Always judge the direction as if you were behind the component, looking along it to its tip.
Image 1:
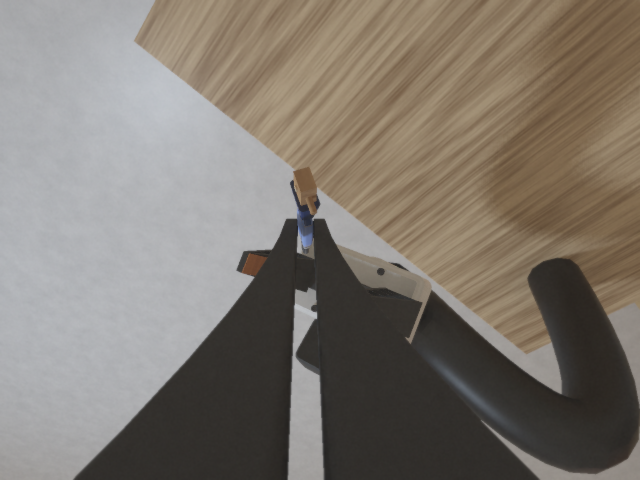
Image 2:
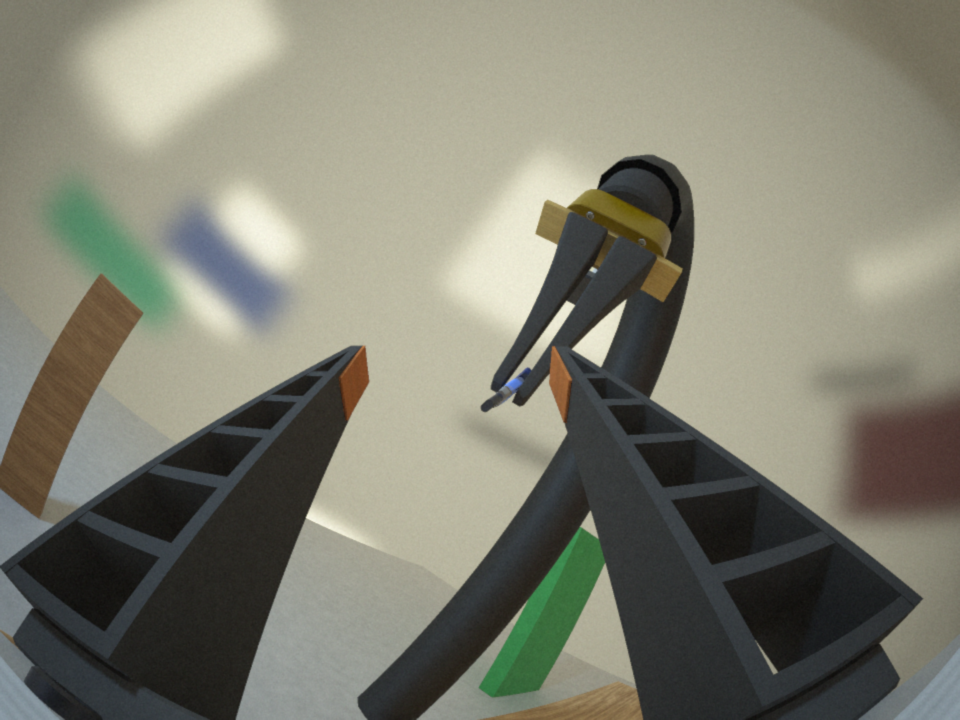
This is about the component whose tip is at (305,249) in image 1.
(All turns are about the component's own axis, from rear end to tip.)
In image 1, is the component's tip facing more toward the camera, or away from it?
away
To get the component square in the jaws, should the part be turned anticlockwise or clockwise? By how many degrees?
18° clockwise
